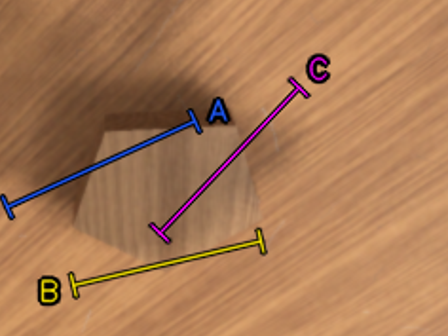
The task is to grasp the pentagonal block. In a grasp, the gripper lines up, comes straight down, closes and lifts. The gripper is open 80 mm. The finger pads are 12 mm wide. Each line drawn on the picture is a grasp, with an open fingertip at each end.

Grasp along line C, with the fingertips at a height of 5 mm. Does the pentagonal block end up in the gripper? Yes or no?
No
